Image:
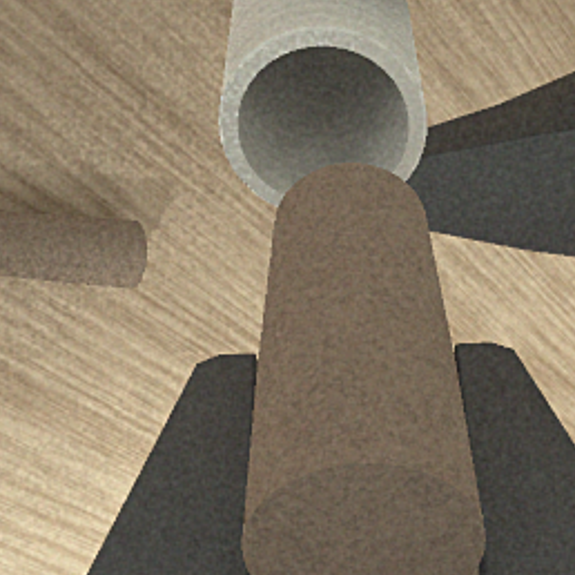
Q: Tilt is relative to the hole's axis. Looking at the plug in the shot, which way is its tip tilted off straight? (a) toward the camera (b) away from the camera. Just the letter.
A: a
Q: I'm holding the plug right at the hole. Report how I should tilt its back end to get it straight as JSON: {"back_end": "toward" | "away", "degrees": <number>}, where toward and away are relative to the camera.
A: {"back_end": "toward", "degrees": 4}
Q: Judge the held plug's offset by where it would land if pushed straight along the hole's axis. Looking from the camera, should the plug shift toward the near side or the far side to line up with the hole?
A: Near side
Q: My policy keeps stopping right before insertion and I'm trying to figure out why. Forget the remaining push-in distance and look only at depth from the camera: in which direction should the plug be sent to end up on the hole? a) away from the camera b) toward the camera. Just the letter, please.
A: b
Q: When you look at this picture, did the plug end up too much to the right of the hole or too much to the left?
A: right
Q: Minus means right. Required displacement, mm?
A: 2.6 mm
